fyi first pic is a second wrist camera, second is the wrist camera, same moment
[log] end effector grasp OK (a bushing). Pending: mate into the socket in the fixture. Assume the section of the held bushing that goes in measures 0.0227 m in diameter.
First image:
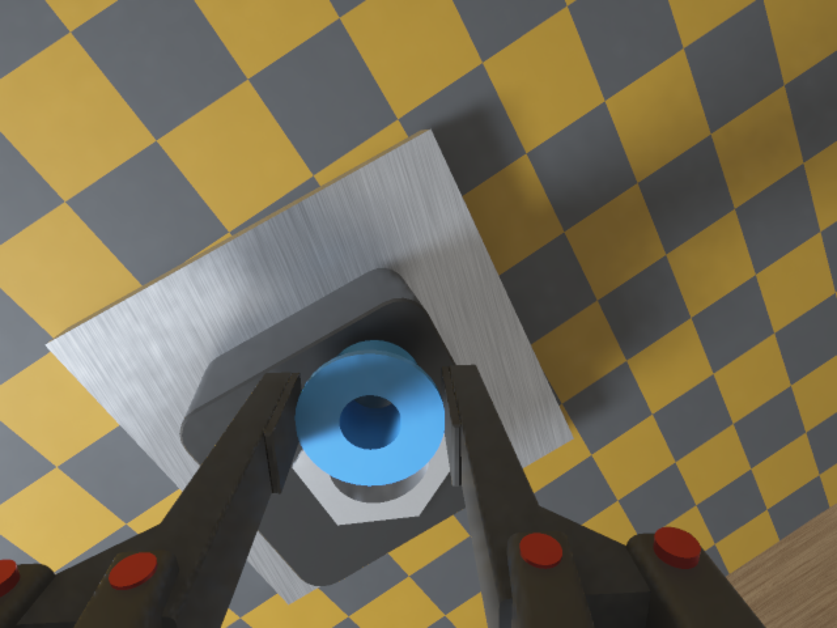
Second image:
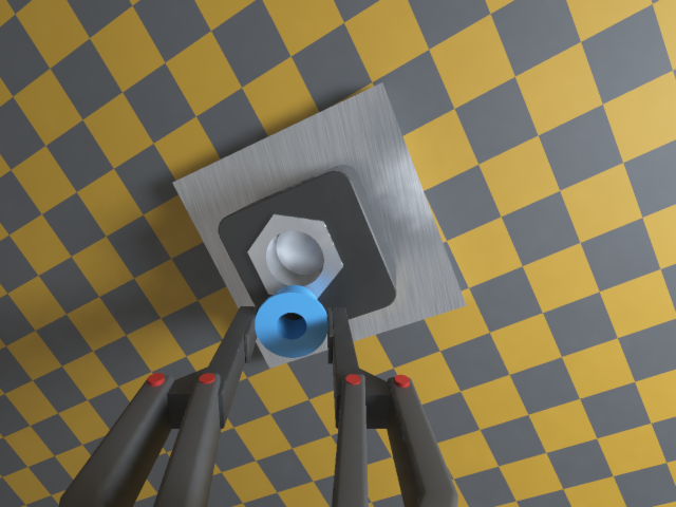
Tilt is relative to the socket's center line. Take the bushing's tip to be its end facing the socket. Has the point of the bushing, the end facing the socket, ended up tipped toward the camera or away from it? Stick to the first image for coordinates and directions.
Away from it
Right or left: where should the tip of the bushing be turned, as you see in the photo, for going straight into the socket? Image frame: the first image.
left
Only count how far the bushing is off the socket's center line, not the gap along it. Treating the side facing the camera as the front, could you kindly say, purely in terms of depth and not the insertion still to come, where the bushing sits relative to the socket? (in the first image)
In front of it
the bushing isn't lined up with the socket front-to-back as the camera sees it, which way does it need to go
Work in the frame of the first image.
back, away from the camera
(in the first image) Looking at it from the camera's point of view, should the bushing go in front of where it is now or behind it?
behind
